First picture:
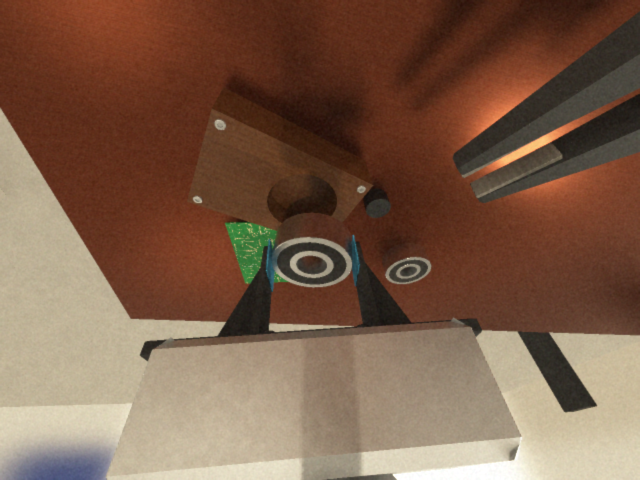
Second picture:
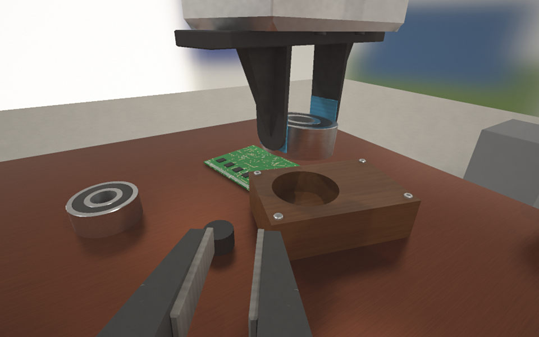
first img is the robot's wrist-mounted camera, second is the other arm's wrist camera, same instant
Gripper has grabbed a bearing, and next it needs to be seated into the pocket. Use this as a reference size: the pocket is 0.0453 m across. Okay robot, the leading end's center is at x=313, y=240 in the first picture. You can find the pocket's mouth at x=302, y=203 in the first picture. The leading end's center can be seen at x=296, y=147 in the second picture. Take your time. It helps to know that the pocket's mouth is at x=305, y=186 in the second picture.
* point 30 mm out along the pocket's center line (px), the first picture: x=303, y=237
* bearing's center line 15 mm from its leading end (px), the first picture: x=312, y=260
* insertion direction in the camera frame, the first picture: [-0.07, -0.73, 0.68]
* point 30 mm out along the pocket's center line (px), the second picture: x=308, y=145
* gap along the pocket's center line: 29.0 mm
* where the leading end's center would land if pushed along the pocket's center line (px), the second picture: x=294, y=187
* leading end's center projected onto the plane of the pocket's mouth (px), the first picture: x=312, y=208
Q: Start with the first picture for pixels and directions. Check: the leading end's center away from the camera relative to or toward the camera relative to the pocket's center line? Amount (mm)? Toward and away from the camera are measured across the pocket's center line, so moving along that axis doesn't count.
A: away, 4.3 mm
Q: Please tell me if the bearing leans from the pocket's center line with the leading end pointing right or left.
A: right
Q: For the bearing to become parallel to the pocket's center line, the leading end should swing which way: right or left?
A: left
